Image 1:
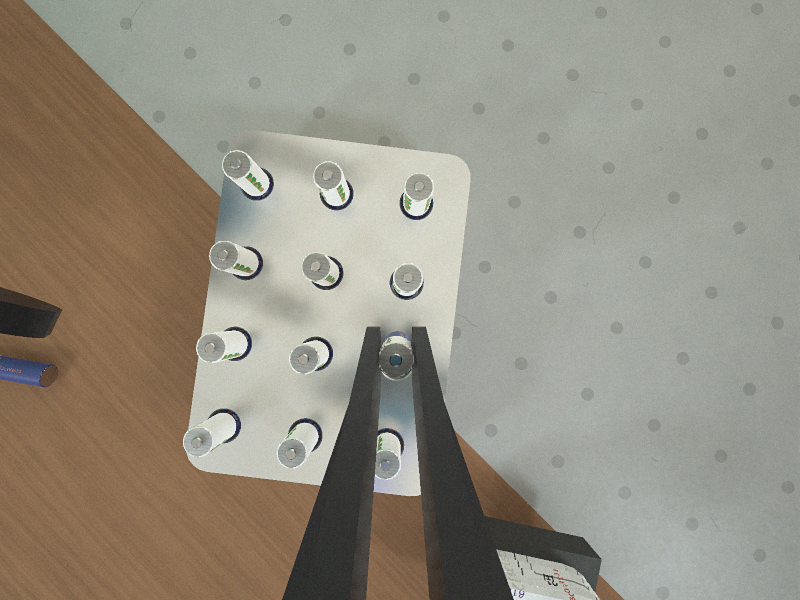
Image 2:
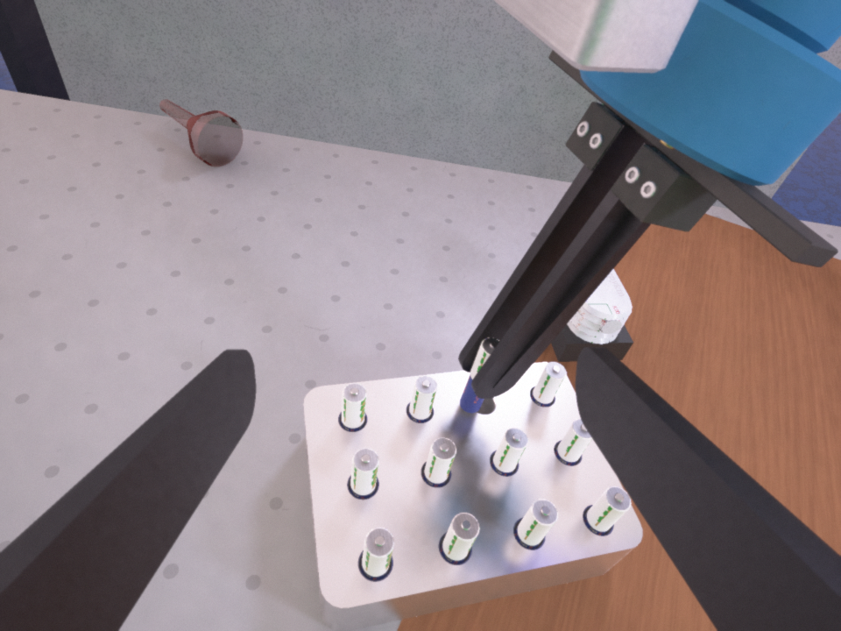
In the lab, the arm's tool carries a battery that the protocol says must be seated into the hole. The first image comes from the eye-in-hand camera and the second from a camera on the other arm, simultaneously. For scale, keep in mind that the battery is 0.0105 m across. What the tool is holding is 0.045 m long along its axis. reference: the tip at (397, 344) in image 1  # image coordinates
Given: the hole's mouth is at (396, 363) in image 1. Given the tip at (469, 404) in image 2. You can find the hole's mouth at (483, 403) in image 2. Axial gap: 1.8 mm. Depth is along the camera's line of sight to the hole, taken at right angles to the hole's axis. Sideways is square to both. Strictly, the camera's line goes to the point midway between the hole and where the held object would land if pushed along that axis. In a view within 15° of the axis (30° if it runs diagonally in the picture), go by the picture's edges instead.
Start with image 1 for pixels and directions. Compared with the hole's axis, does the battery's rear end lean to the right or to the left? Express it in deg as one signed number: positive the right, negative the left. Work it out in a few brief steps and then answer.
Tip at (397, 344)
30 mm back along its center line: (396, 353)
If it were straight, that would be at (397, 350)
The difference has a component of 1.1 px to the left
At about 3.13 px/mm, that's 1.1 / 3.13 = 0.4 mm
Its rear end leans asin(0.4 / 30) = 1° that way, so its tip points to the right
So: -1

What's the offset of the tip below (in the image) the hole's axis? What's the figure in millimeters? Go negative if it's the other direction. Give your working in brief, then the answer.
Tip at (397, 344), hole at (396, 363)
Gap along the axis ≈ 1.8 mm
Pushed straight in, it lands at (397, 344)
Its miss has a component of 19.3 px toward the top of the picture
Scale that way ≈ 2.55 px/mm
Offset = 19.3 / 2.55 = 7.6 mm
So: -7.6

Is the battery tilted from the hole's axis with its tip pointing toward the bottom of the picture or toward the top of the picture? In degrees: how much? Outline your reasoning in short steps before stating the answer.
Tip at (397, 344)
30 mm back along its center line: (396, 353)
If it were straight, that would be at (397, 350)
The difference has a component of 3.1 px toward the bottom of the picture
At about 3.14 px/mm, that's 3.1 / 3.14 = 1.0 mm
Its rear end leans asin(1.0 / 30) = 2° that way, so its tip points toward the top of the picture
So: 2° up
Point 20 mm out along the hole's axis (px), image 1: (396, 369)
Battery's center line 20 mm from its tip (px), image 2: (479, 379)
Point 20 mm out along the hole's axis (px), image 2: (492, 379)
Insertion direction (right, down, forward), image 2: [-0.13, 0.68, 0.72]
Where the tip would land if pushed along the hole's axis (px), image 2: (469, 406)
